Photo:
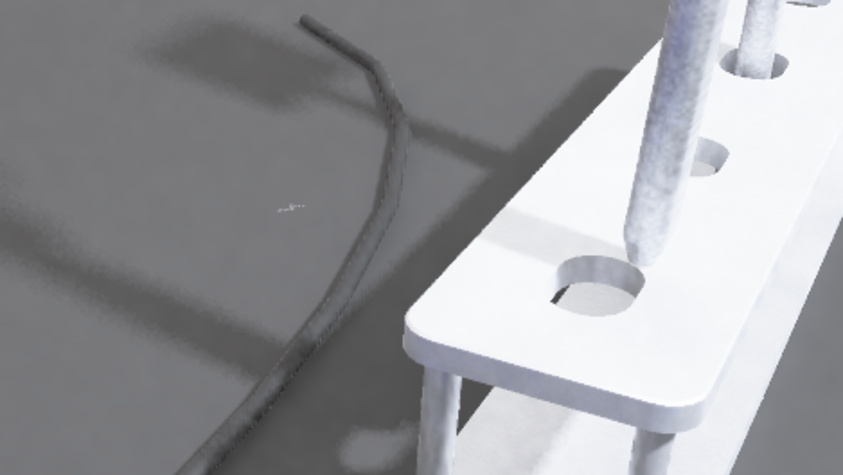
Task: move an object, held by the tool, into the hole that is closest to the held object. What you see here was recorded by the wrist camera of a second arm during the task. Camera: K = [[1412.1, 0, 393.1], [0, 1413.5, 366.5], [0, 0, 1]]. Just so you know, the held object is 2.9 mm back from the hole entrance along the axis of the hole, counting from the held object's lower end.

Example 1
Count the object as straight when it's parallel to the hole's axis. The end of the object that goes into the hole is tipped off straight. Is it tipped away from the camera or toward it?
toward

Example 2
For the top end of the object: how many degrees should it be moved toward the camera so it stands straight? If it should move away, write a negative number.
+2°

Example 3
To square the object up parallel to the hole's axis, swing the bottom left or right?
Right

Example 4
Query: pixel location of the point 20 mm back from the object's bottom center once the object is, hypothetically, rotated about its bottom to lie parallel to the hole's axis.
(667, 117)

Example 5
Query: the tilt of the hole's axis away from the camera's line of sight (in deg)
62°

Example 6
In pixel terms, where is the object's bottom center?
(644, 256)

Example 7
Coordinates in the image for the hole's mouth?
(595, 284)

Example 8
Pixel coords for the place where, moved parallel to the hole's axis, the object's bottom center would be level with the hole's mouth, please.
(641, 274)

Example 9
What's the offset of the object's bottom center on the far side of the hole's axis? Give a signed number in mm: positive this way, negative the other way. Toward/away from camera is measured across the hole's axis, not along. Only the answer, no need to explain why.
4.7

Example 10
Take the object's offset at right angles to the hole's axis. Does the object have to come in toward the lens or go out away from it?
in
